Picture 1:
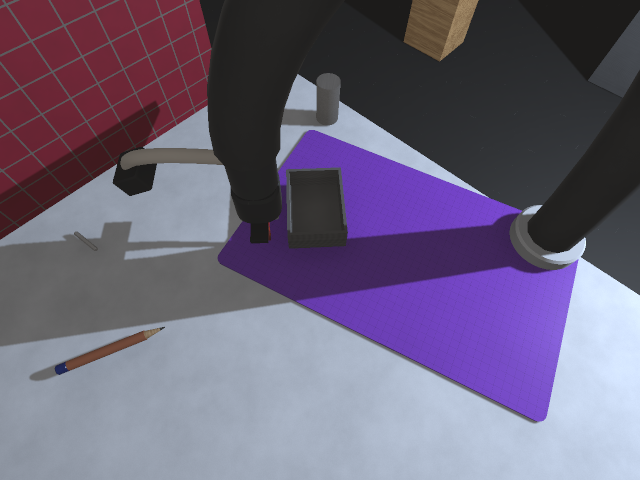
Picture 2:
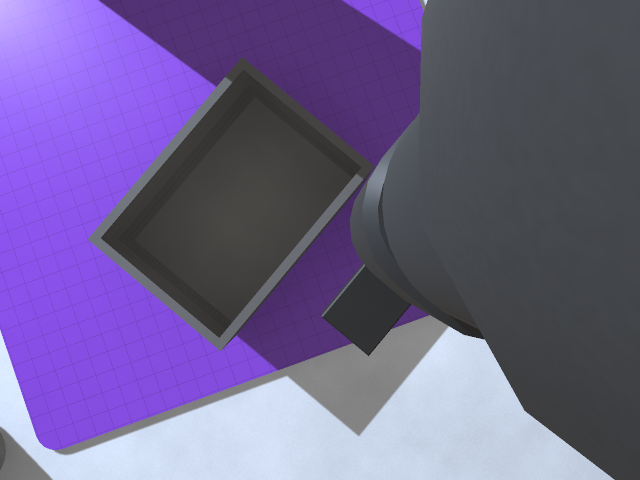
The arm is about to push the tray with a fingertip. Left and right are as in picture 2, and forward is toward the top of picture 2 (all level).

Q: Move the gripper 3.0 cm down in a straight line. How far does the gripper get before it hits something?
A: About 1.2 cm
